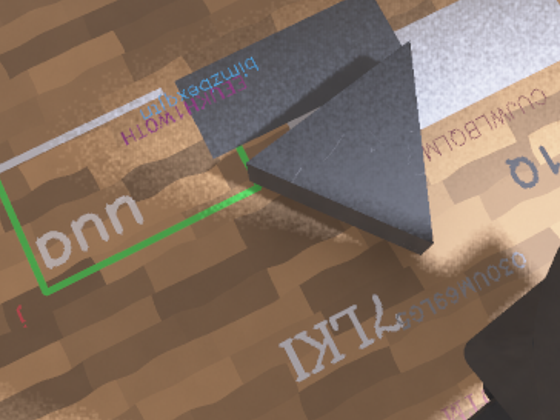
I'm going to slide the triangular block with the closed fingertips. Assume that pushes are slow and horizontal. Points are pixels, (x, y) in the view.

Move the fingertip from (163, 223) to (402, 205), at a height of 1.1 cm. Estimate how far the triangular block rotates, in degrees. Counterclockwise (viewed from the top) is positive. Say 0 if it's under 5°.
16
